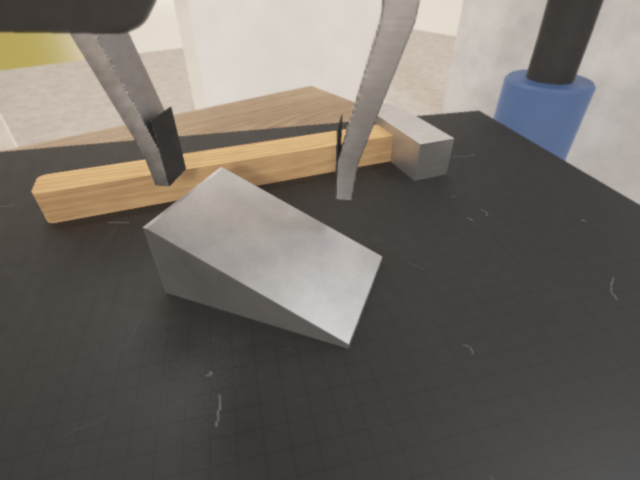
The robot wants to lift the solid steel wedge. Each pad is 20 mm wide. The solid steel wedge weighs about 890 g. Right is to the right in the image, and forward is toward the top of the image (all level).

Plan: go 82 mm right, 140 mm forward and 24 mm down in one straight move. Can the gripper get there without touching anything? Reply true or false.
false
